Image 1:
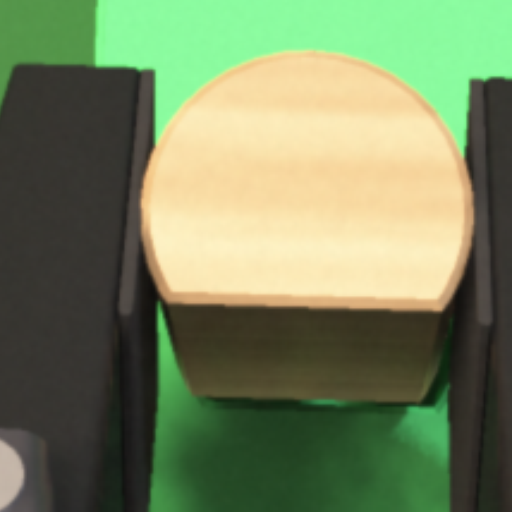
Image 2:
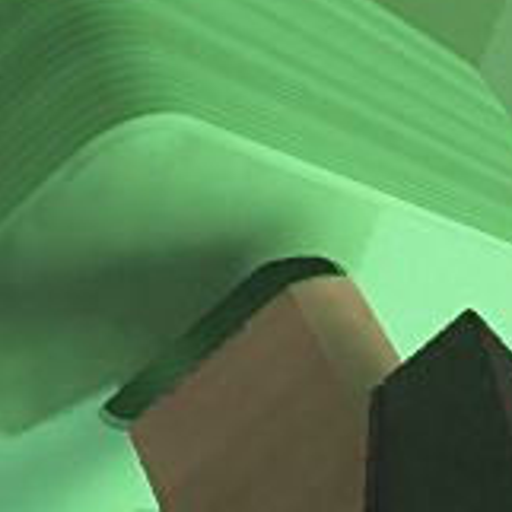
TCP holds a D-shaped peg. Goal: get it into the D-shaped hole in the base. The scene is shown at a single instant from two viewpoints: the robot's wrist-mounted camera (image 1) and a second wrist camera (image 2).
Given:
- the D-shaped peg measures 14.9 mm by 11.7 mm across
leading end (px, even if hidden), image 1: (307,321)
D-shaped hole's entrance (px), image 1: (322,322)
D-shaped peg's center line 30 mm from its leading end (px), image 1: (307,213)
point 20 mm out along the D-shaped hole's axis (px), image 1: (322,305)
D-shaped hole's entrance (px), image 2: (228,345)
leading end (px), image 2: (244,352)
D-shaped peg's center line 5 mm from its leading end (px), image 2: (286,437)
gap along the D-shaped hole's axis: 1 mm
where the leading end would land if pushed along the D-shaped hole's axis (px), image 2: (238,336)
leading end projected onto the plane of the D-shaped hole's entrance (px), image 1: (307,322)

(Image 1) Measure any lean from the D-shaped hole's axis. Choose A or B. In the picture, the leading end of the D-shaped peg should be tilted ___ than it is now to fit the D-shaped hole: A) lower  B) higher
B

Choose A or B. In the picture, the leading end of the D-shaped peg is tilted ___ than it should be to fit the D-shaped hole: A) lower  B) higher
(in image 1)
A

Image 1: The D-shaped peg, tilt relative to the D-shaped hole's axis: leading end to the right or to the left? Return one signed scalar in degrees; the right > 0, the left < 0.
0

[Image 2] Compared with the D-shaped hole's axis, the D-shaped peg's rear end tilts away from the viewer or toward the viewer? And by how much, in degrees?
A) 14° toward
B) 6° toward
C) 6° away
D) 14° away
C

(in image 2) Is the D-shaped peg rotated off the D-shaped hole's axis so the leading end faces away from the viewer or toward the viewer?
toward
